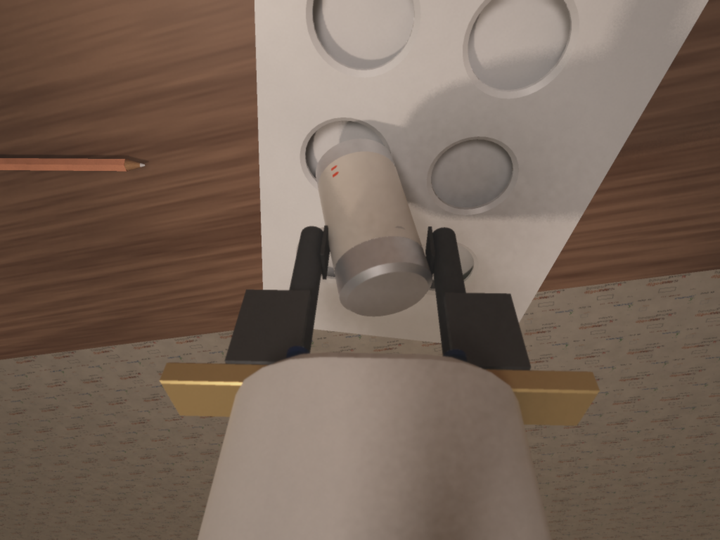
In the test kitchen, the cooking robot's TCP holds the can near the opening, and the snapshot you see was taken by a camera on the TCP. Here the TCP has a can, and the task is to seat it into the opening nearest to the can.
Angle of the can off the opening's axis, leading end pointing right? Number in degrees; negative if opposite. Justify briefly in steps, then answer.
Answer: Leading end at [353, 167]
50 mm back along its center line: [381, 271]
If it were straight, that would be at [346, 251]
The difference has a component of 38.1 px right
At about 3.11 px/mm, that's 38.1 / 3.11 = 12.3 mm
Its tail end leans asin(12.3 / 50) = 14° that way, so its leading end points left
So: -14

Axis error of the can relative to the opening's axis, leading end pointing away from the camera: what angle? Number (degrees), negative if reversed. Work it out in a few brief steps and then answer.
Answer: Leading end at [353, 167]
50 mm back along its center line: [381, 271]
If it were straight, that would be at [346, 251]
The difference has a component of 21.3 px farther from the camera
At about 2.3 px/mm, that's 21.3 / 2.3 = 9.3 mm
Its tail end leans asin(9.3 / 50) = 11° that way, so its leading end points closer to the camera
So: -11
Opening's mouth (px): [345, 161]
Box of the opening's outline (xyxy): [304, 122, 386, 196]
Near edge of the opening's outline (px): [349, 122]
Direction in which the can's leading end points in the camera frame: [-0.19, -0.82, 0.54]
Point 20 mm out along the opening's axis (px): [342, 189]
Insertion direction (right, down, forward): [0.04, -0.70, 0.72]
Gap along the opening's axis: 7.9 mm
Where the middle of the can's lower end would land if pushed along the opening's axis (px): [354, 156]
